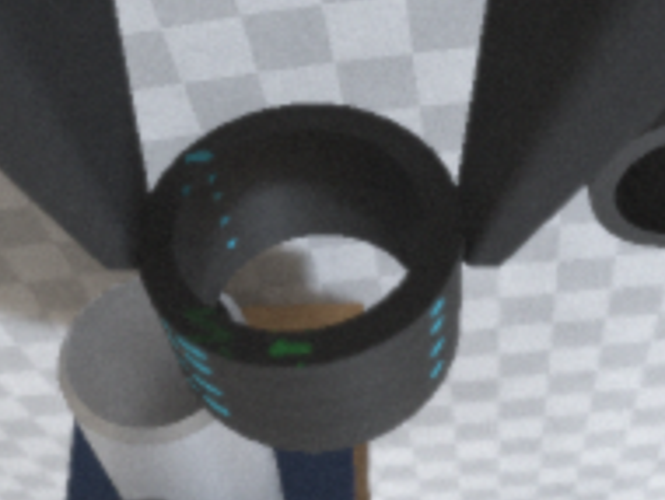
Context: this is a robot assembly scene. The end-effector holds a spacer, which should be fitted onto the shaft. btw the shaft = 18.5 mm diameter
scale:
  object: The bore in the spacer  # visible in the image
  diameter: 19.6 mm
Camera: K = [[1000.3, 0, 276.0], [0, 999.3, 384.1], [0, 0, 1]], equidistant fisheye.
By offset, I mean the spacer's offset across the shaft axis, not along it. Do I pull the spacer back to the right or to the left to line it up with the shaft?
left

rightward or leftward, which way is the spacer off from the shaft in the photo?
rightward

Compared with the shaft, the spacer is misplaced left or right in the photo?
Right

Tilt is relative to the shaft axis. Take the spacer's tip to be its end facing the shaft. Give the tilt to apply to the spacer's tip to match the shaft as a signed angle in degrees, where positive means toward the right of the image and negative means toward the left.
-3.3°

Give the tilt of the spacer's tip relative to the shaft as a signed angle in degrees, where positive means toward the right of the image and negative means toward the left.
+3.3°
